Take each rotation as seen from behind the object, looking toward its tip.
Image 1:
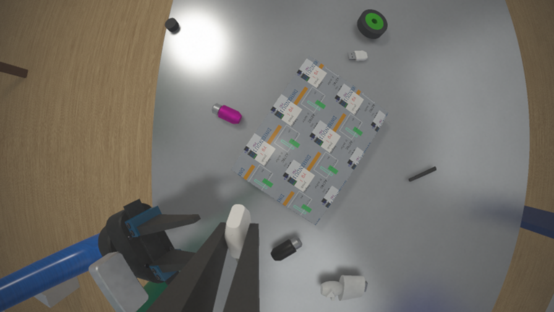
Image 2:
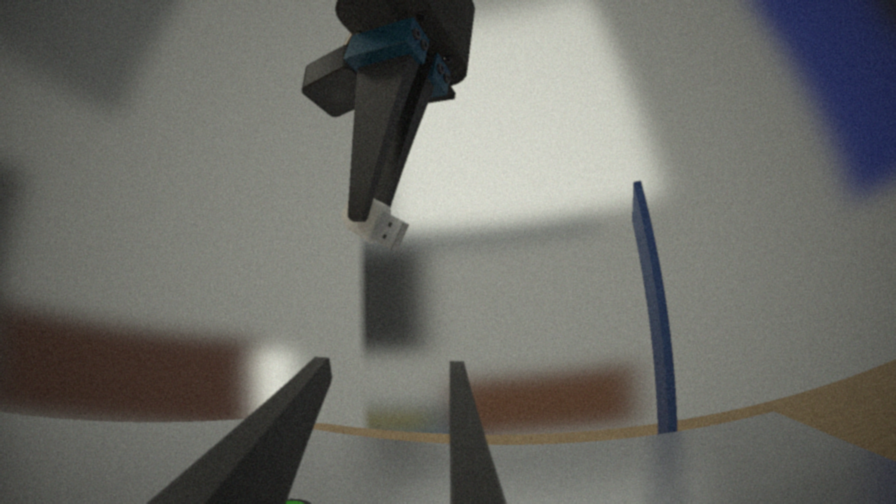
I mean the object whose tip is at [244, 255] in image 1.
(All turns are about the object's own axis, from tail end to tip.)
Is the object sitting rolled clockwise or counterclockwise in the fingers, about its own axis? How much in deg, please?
clockwise, 8.7°
